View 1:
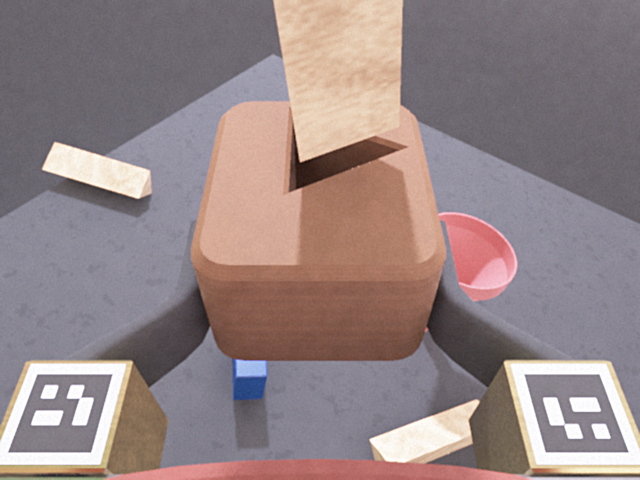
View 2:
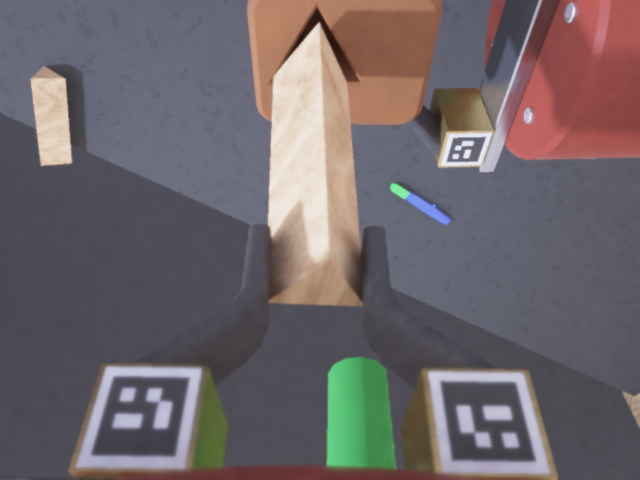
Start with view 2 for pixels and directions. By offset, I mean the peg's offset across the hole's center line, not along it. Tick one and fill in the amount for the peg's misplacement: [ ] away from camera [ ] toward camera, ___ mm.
Toward camera, 2.1 mm

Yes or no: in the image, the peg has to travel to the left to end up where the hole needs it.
No

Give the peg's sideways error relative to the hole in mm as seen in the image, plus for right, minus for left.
-1.0 mm

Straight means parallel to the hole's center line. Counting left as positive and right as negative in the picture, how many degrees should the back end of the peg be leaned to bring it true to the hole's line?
1.7°

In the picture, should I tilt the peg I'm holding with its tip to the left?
No

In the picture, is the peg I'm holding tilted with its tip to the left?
Yes

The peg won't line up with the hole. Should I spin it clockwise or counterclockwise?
Spin it 6.9° counterclockwise.

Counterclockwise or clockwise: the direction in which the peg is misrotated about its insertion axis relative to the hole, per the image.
clockwise

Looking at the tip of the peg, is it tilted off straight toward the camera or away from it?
Toward

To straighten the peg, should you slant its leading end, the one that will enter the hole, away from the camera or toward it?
away
